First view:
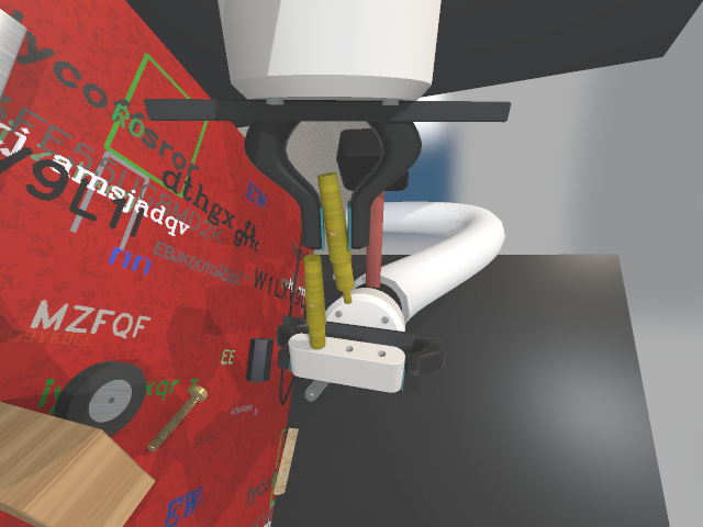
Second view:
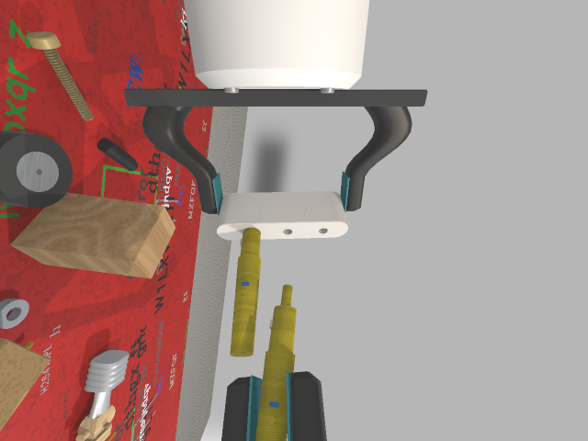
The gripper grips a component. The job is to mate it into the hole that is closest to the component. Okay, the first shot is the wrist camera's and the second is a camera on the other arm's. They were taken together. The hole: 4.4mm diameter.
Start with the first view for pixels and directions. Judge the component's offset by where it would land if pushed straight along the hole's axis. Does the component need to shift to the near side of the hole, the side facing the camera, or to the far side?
near

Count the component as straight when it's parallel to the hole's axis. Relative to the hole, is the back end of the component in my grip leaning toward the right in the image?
No

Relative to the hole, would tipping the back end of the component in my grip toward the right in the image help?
Yes

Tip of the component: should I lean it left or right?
Left.
